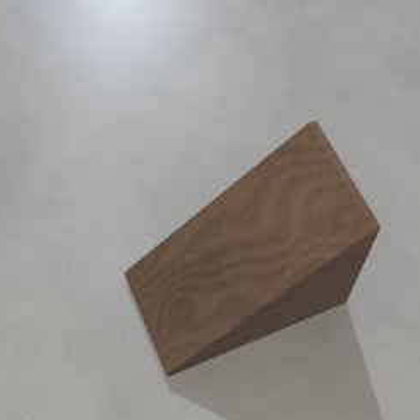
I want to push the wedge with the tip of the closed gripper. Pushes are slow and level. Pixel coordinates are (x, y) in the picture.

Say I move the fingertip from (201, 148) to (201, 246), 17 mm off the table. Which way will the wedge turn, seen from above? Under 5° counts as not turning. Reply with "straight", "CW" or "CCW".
CCW
